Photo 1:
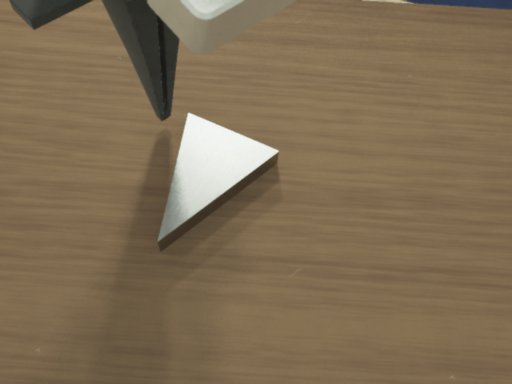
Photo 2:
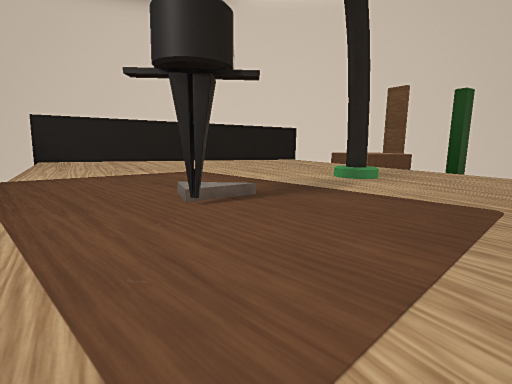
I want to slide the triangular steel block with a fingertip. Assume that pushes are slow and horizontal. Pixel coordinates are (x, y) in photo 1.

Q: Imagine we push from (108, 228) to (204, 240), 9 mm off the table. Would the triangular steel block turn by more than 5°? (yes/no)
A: yes
